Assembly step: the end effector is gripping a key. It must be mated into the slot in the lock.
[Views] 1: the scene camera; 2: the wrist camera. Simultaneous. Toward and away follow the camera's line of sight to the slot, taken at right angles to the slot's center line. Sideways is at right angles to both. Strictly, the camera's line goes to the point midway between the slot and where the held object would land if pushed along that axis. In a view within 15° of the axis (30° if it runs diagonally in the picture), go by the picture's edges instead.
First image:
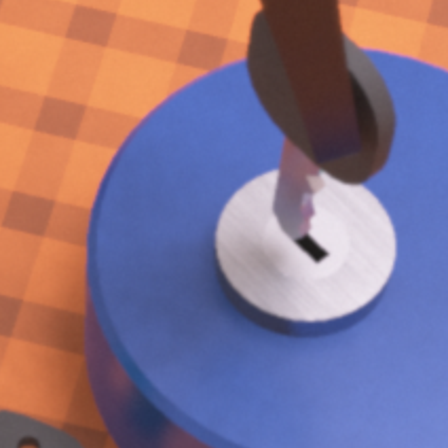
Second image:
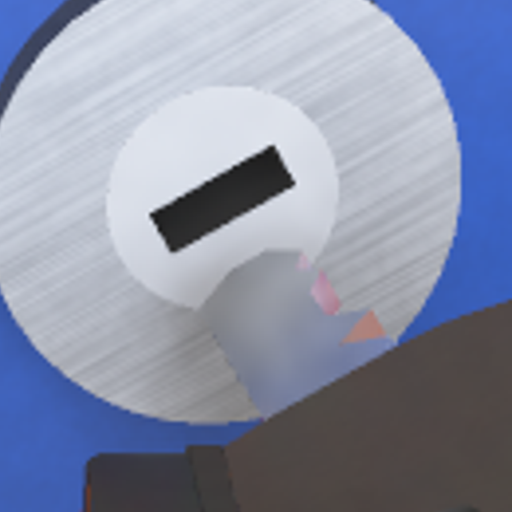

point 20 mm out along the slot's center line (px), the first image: [318, 168]
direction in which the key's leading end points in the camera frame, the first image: [-0.02, 0.38, 0.93]
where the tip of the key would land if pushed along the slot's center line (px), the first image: [288, 252]
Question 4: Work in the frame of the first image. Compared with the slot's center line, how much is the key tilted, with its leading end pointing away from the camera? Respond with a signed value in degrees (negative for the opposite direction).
1
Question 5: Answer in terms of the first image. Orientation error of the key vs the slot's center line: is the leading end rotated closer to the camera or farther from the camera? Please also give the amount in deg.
farther, 1°
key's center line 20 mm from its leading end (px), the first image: [306, 157]
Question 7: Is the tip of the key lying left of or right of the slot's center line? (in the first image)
left
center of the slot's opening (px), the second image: [222, 199]
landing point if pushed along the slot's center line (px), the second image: [240, 248]
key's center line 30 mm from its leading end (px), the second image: [379, 454]
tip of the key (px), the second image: [257, 276]
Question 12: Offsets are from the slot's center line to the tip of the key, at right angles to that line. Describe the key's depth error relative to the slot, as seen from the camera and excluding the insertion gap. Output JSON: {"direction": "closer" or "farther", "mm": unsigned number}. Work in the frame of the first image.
{"direction": "closer", "mm": 2.2}
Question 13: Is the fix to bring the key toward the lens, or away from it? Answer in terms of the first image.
Away from the lens, 2.2 mm.
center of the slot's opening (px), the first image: [305, 242]
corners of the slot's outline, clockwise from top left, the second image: [148, 213], [273, 143], [296, 185], [171, 254]
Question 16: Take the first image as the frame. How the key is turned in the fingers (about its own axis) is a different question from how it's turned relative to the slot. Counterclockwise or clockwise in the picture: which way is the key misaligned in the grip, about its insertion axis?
counterclockwise
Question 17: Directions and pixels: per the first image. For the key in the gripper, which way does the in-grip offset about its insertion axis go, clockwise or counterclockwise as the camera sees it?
counterclockwise
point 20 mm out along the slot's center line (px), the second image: [283, 300]
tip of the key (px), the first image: [292, 231]
